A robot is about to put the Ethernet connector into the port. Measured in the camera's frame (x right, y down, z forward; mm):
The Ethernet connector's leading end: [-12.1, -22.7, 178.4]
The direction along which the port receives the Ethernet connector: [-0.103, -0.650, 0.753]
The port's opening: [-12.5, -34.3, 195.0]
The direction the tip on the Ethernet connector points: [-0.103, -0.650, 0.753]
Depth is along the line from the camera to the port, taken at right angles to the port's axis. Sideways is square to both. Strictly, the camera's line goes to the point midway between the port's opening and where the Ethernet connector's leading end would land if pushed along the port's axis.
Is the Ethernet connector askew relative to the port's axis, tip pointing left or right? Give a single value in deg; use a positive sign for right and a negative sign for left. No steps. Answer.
0
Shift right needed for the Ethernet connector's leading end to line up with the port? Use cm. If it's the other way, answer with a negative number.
+0.15
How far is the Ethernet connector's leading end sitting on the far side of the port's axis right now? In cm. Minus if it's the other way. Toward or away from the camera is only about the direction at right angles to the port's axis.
-0.22
